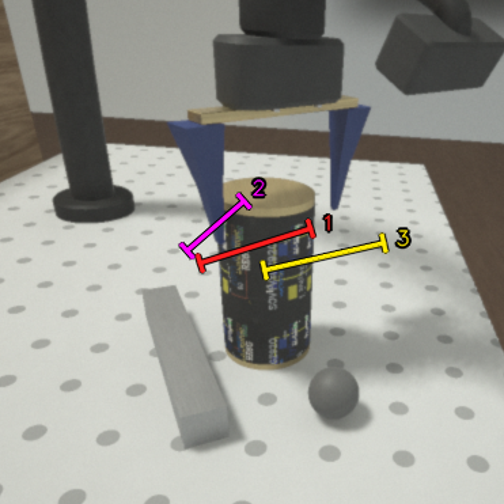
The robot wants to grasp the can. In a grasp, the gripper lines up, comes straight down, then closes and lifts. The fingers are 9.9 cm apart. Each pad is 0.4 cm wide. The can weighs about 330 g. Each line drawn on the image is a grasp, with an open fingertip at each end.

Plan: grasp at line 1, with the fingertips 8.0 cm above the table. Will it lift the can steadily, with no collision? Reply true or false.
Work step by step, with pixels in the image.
Open fingertips: [200, 263] and [310, 228]
Way in: clear.
The fingers overlap it by 4.2 cm from their tips.
Width at the pads: 6.4 cm
Once gripped, the pads press on it about 10° from head-on.
Weight: about 330 g
Center of mass: [266, 274], 1.1 cm horizontally from the middle of where it's gripped
The pads can hold that.
Answer: true
